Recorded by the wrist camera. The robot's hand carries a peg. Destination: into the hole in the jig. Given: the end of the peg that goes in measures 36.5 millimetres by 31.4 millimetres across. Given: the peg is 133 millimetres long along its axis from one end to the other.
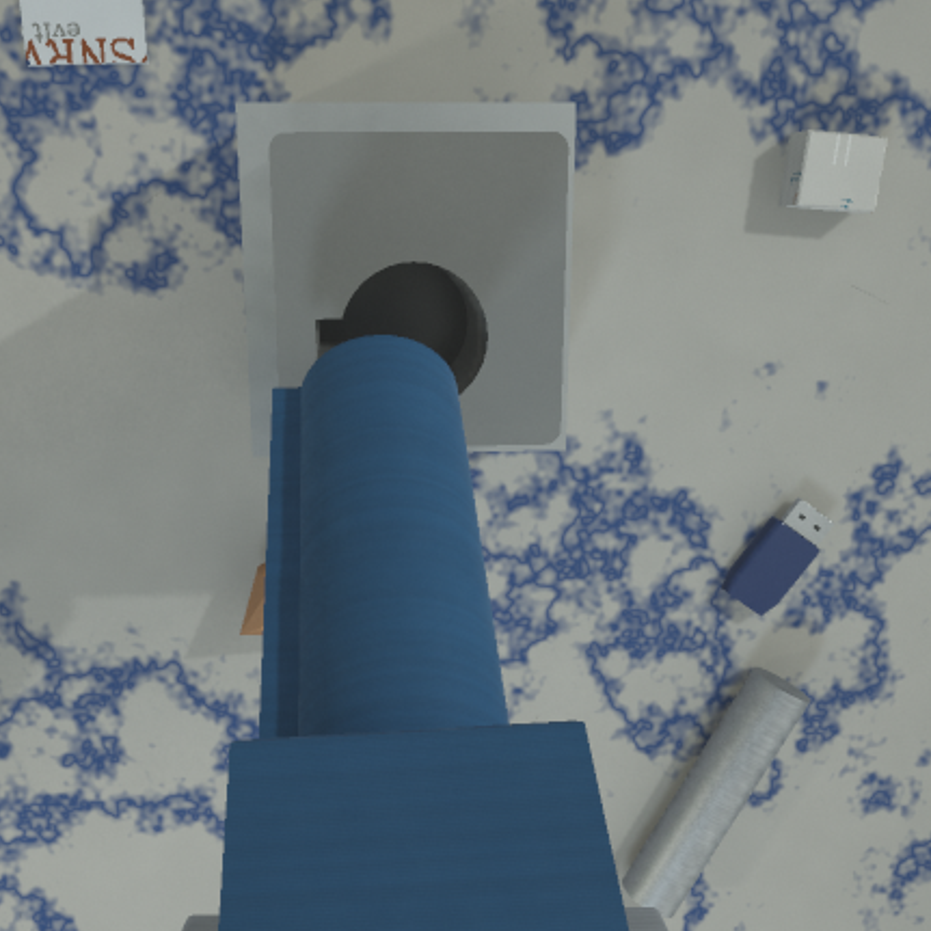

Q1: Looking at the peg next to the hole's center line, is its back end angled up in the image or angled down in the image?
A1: down
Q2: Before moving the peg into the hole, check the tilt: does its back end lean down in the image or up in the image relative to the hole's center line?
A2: down
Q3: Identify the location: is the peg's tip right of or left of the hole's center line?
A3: left
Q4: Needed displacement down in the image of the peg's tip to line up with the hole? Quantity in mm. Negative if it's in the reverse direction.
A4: -9.7
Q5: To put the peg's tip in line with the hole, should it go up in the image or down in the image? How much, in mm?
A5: 9.7 mm up
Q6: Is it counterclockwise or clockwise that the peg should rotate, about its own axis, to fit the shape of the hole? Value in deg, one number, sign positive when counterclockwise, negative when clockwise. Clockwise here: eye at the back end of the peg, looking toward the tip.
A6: -2
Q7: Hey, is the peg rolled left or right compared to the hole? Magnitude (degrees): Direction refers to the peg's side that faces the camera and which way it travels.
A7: 2° left
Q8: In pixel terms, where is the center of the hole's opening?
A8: (414, 338)
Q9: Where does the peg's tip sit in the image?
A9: (378, 396)
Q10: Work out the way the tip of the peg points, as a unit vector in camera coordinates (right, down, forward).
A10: [-0.07, -0.71, 0.70]
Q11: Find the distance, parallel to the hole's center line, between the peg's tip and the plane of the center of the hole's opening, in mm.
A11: Can't tell exactly from nearly end-on: about 2 to 26 mm. A look from the side would help.
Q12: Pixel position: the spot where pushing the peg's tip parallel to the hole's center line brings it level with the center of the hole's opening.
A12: (376, 383)
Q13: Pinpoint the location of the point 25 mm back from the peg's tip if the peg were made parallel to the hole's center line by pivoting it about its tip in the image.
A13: (383, 417)
